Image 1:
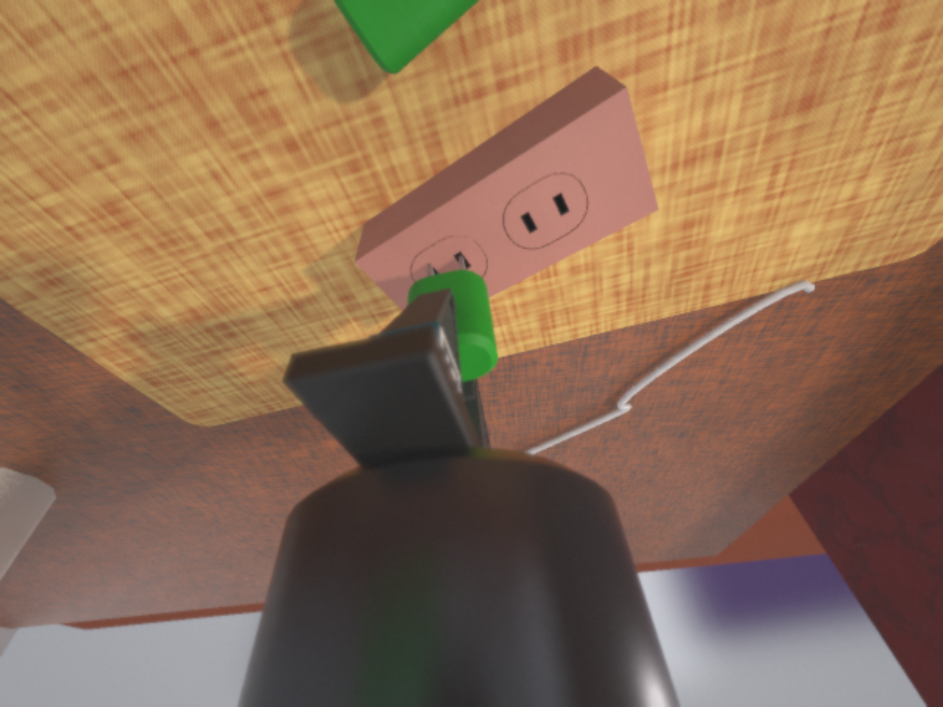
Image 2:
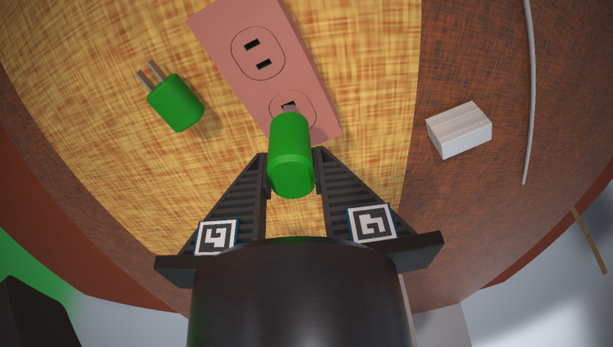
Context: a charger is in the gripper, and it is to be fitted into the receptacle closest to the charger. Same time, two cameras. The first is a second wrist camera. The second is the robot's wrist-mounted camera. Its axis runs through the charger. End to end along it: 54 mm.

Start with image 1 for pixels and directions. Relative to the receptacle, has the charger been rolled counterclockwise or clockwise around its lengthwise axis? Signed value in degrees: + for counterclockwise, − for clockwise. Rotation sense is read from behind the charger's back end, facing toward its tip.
-19
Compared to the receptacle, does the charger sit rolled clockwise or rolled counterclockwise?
clockwise
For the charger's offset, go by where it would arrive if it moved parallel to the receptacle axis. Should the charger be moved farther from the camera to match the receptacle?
Yes
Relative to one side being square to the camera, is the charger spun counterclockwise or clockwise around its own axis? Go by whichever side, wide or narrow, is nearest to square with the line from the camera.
counterclockwise
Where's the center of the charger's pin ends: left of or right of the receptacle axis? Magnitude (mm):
0.9 mm left
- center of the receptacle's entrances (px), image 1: [449, 268]
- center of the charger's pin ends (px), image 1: [446, 265]
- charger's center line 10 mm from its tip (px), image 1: [447, 280]
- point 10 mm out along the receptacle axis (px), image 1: [449, 283]
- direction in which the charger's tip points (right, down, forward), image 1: [-0.07, -0.72, 0.69]
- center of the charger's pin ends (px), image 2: [290, 114]
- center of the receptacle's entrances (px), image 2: [293, 113]
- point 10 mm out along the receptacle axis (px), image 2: [293, 123]
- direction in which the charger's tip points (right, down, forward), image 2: [-0.06, -0.72, 0.69]
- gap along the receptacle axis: 0.1 mm
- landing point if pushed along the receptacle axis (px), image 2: [290, 114]
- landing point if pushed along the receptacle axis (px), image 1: [446, 265]
